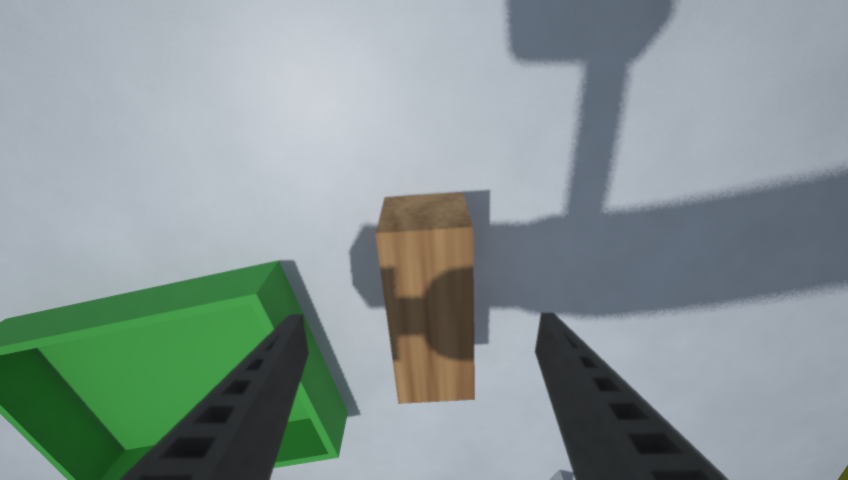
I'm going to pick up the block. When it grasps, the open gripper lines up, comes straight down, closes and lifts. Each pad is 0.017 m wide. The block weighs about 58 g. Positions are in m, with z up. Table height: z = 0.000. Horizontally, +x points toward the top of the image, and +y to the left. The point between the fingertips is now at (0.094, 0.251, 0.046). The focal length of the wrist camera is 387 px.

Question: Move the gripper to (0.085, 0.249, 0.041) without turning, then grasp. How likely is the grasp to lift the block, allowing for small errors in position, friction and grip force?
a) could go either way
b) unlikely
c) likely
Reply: b

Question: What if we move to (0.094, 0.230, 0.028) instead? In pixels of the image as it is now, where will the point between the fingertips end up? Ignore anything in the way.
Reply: (474, 303)

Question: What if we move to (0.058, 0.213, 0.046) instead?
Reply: (519, 404)

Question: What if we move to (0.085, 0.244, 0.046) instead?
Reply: (441, 351)
